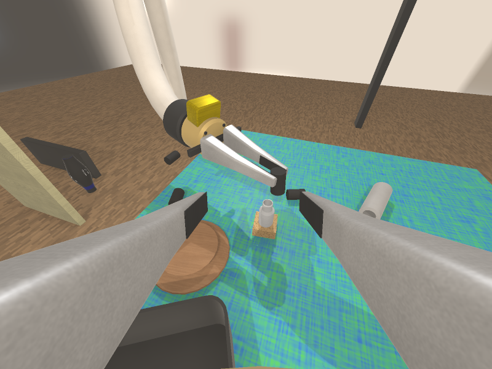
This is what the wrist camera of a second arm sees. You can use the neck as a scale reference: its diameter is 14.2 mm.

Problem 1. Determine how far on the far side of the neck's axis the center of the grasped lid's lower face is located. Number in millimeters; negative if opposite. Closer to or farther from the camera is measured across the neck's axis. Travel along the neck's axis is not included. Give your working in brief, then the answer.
Leading end at (277, 191), neck at (267, 202)
Gap along the axis ≈ 18.6 mm
Pushed straight on, it lands at (276, 201)
Its miss has a component of 2.8 px to the far side
Scale that way ≈ 0.54 px/mm
Offset = 2.8 / 0.54 = 5.2 mm
So: 5.2
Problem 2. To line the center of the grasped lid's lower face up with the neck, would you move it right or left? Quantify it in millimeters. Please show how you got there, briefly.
Leading end at (277, 191), neck at (267, 202)
Gap along the axis ≈ 18.6 mm
Pushed straight on, it lands at (276, 201)
Its miss has a component of 7.9 px right
Scale that way ≈ 0.75 px/mm
Offset = 7.9 / 0.75 = 10.5 mm
So: 10.5 mm left
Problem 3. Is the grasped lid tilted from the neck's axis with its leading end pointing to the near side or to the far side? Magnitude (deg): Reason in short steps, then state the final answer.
Leading end at (277, 191)
30 mm back along its center line: (278, 171)
If it were straight, that would be at (280, 172)
The difference has a component of 1.2 px to the far side
At about 0.51 px/mm, that's 1.2 / 0.51 = 2.4 mm
Its upper end leans asin(2.4 / 30) = 5° that way, so its leading end points to the near side
So: 5° to the near side
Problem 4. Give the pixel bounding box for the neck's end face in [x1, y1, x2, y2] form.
[262, 198, 273, 206]
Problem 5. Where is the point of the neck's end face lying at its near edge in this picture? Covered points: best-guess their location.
(267, 206)
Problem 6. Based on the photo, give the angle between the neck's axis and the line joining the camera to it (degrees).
43
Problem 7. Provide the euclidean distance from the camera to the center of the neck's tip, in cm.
25.3 cm
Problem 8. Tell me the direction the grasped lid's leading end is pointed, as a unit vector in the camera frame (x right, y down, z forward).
[0.06, 0.81, 0.58]
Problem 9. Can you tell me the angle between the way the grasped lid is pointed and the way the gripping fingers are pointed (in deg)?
79
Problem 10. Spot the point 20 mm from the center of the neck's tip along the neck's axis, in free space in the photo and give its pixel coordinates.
(269, 192)
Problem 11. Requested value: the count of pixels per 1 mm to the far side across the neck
0.5
